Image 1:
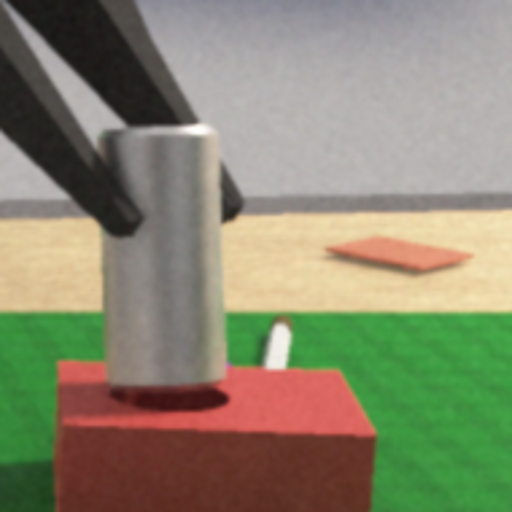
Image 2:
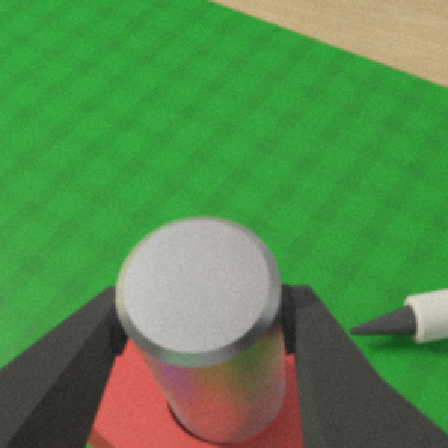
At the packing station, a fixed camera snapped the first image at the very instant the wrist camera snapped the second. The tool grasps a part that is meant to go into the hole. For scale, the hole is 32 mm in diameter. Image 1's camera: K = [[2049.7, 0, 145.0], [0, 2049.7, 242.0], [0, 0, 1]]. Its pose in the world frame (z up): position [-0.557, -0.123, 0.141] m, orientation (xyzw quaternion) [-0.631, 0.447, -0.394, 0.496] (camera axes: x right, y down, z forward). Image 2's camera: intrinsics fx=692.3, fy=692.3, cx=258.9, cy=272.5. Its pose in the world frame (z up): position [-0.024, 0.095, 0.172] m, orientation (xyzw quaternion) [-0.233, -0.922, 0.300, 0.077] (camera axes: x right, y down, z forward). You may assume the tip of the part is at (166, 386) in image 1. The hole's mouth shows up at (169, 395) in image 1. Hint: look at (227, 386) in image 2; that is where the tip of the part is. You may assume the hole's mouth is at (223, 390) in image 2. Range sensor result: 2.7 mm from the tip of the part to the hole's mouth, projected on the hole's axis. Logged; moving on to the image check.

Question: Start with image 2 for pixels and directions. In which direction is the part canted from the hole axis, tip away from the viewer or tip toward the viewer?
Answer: Away
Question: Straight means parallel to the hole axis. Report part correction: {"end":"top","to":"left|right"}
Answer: {"end":"top","to":"right"}
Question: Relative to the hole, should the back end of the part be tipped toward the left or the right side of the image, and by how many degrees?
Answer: Toward the right side, 3.8 degrees
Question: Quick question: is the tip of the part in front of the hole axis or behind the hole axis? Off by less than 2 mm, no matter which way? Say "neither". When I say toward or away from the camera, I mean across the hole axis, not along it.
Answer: neither
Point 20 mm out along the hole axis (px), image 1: (174, 321)
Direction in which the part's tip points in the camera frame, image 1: [0.04, 1.00, 0.04]
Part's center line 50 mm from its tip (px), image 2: (207, 318)
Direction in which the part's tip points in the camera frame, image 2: [0.05, 0.44, 0.90]
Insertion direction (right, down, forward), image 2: [0.00, 0.59, 0.81]
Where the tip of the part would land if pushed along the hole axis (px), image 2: (228, 391)
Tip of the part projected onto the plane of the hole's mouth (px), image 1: (166, 396)
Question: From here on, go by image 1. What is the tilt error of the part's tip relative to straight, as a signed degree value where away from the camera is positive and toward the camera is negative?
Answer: -9.0°
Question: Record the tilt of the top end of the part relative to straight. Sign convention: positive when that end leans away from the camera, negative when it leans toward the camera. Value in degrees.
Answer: 9.0°
